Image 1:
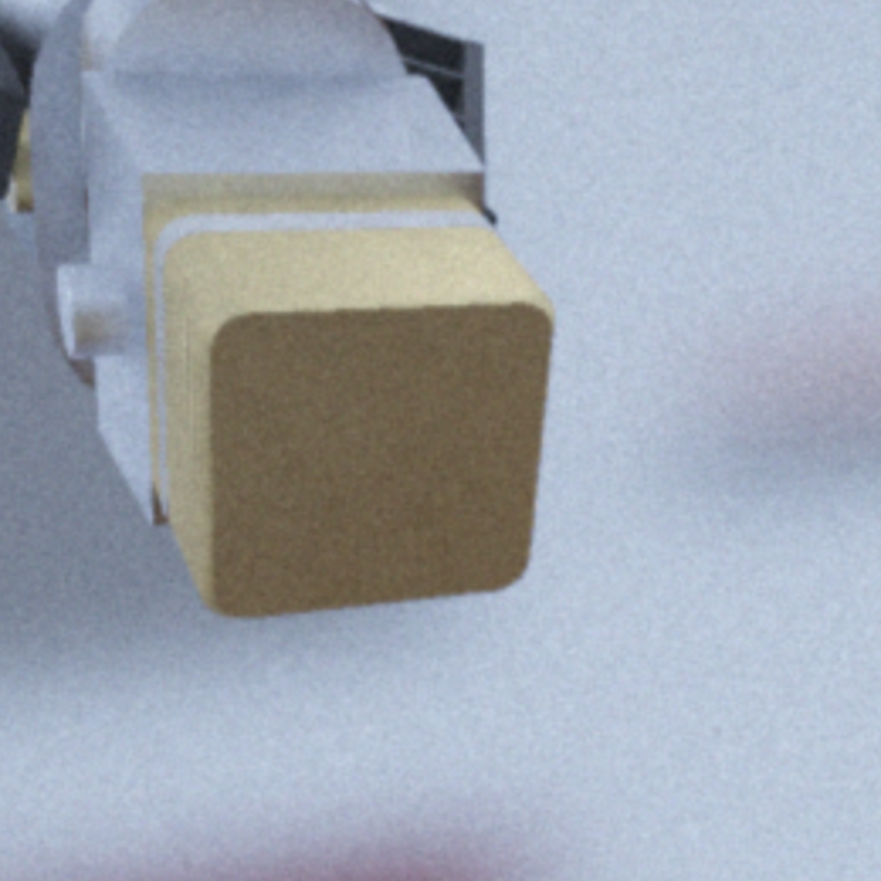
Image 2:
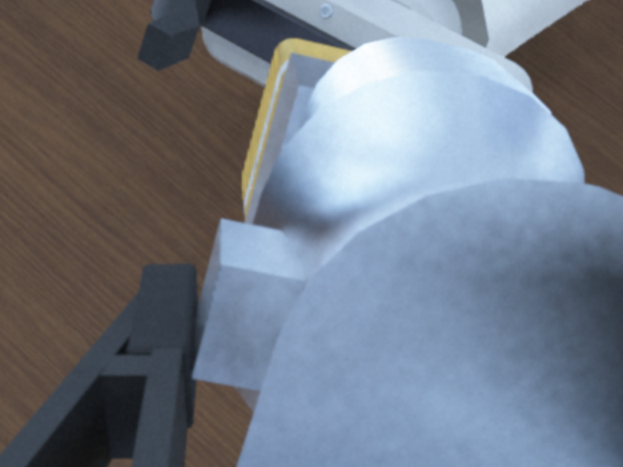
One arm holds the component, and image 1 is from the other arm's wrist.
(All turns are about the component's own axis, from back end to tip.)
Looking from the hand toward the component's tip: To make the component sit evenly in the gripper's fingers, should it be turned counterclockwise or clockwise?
counterclockwise

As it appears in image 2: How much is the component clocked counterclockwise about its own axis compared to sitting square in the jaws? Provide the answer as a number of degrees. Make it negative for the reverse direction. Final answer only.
-14

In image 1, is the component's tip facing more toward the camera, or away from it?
toward

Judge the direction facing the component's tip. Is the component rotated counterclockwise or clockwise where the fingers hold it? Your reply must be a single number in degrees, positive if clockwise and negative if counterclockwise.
-14
